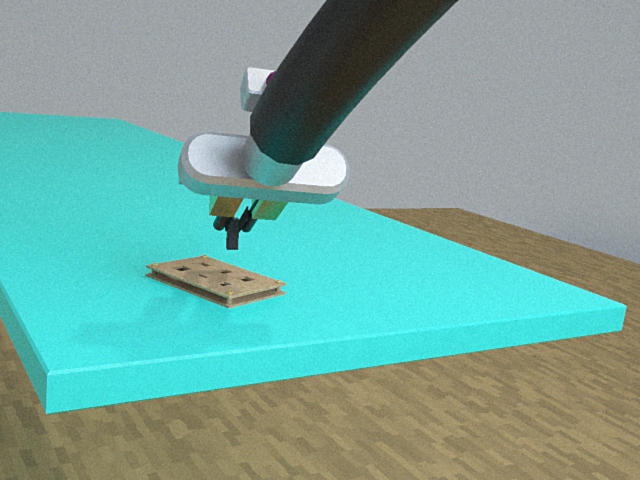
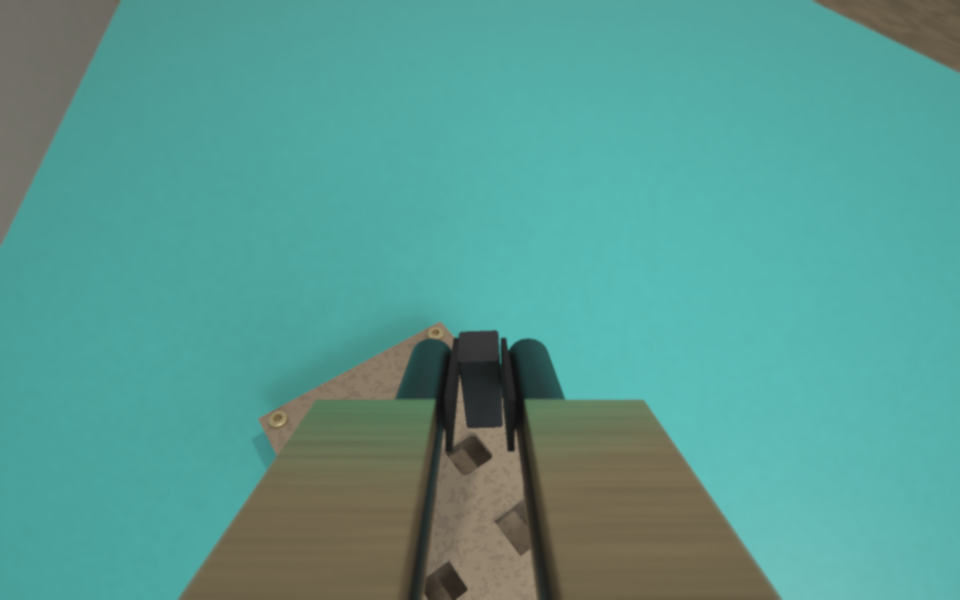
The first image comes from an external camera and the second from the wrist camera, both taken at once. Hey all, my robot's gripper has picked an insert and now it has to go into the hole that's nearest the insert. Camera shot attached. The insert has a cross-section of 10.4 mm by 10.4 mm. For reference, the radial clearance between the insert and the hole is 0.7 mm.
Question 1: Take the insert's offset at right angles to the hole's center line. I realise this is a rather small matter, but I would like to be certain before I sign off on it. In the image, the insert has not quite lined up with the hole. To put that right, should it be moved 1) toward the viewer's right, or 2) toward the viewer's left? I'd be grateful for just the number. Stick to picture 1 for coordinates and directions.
2
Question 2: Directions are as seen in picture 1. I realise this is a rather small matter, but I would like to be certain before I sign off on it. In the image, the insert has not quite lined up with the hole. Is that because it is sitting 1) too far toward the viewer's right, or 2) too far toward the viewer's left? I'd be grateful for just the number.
1
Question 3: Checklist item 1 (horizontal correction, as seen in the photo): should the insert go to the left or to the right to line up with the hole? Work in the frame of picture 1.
Left
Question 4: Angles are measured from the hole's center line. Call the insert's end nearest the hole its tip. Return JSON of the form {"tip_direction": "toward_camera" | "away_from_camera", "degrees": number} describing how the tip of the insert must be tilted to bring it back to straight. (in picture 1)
{"tip_direction": "away_from_camera", "degrees": 2}
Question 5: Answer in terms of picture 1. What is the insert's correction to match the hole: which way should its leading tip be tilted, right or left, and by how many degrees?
Left, 2 degrees
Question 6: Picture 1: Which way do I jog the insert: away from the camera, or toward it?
toward
